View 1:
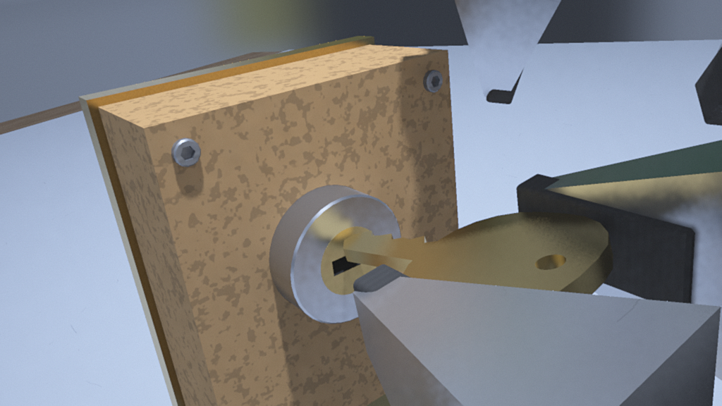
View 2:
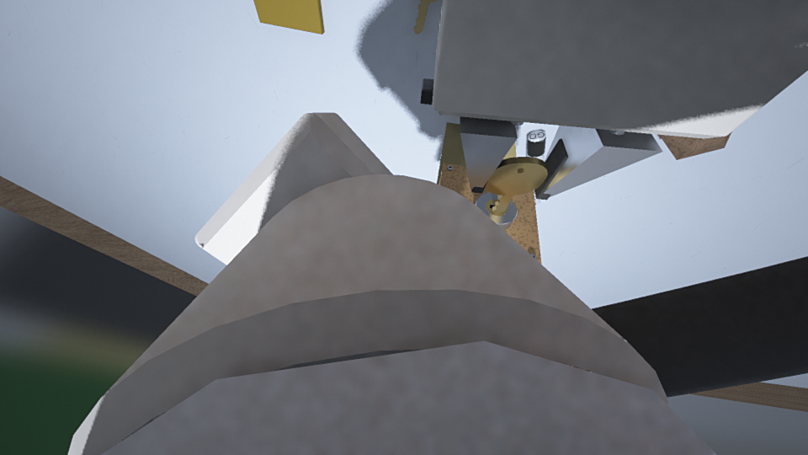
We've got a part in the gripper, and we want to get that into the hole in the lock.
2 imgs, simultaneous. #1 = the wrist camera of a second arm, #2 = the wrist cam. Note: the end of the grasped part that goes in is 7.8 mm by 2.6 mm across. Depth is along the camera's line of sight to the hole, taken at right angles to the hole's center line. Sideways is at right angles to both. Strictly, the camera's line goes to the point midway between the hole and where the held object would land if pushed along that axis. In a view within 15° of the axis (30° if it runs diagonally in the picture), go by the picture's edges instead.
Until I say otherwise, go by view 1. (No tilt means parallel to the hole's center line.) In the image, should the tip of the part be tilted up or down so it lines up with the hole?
up
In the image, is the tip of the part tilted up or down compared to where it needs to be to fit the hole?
down
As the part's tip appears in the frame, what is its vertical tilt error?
Tip tilted down
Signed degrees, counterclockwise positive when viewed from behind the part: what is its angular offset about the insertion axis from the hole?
+6
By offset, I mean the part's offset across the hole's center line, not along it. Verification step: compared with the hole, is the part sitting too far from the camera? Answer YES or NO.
NO
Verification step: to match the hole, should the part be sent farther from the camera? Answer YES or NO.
YES
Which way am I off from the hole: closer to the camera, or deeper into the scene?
Closer to the camera.
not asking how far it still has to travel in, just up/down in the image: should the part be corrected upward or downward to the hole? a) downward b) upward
a
